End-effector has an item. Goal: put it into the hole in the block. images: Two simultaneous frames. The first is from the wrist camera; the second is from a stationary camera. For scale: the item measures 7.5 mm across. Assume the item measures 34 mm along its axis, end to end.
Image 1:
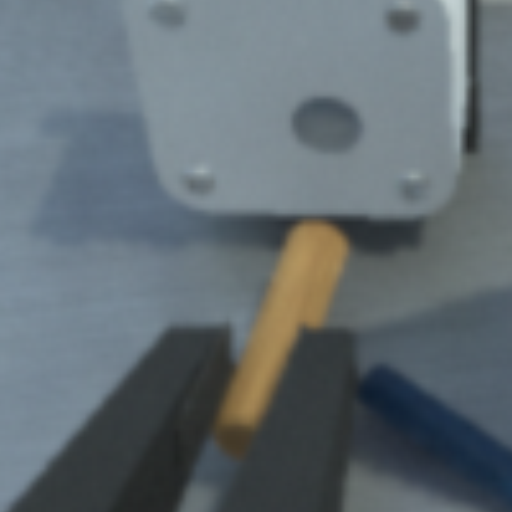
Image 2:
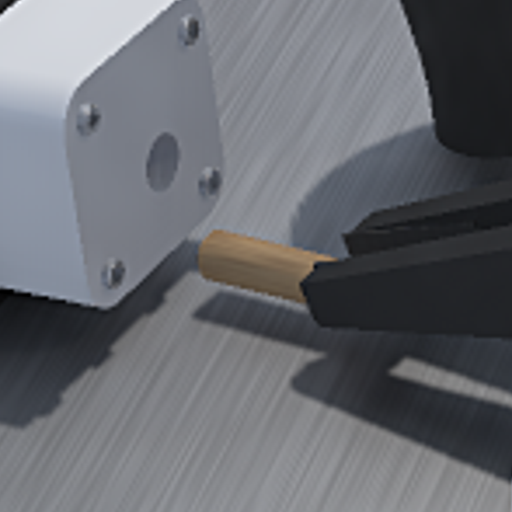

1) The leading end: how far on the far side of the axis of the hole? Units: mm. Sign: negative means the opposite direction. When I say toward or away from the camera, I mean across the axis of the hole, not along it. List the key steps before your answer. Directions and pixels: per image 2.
Image 2: leading end at (210, 253), hole at (162, 163)
Image 1: leading end at (319, 242), hole at (327, 126)
Let g be the gap along the axis, d the offset away from image 2's camera, and s the offset downward in image 2
s ≈ 11.6 mm
In image 2 it looks 8.9 mm out along the axis: 0.87 g + 0.49 d - 0.01 s = 8.9
In image 1 it looks 2.3 mm across the axis (right is positive): 0.94 d - 0.33 s = 2.3
Solving: g = 6.7 mm, d = 6.5 mm
So: 6.5
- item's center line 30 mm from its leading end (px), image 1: (254, 415)
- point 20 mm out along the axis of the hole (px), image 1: (302, 230)
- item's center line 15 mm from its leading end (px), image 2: (296, 275)
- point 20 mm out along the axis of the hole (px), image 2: (286, 186)
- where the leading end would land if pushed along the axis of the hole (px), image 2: (170, 246)
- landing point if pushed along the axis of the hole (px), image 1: (326, 209)
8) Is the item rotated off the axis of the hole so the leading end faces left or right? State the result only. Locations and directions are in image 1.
right
